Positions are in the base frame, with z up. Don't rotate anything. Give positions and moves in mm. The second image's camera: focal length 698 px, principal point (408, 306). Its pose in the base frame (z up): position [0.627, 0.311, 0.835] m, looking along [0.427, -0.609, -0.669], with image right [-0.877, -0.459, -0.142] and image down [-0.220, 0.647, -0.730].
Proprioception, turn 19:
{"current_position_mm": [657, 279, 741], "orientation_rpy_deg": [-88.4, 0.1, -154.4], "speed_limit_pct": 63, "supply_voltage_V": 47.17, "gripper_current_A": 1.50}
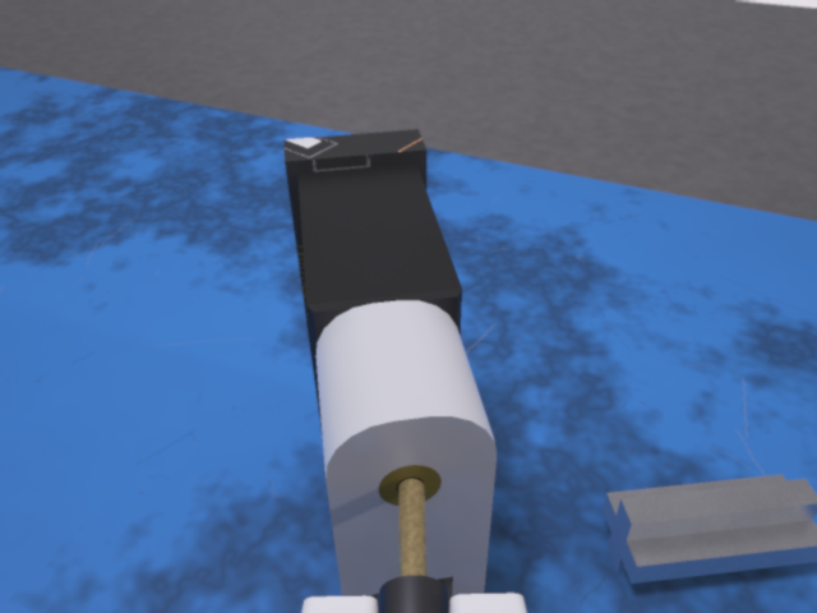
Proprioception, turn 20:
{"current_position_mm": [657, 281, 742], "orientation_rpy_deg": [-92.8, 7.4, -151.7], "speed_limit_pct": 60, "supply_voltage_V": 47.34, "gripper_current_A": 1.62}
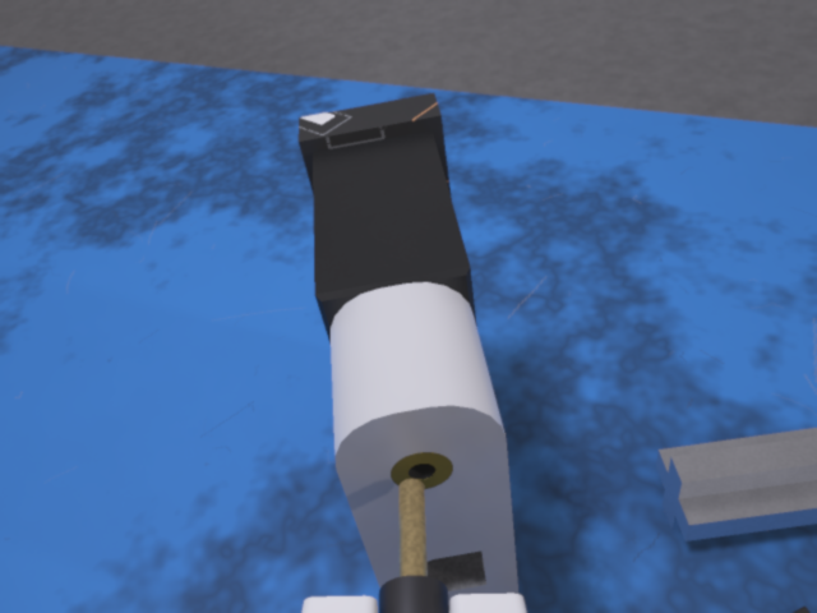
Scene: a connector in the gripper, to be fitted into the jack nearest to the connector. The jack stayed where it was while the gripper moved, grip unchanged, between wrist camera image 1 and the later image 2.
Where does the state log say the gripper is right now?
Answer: [657, 281, 742]
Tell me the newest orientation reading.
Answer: [-92.8, 7.4, -151.7]
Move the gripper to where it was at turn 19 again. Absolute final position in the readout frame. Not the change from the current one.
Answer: [657, 279, 741]
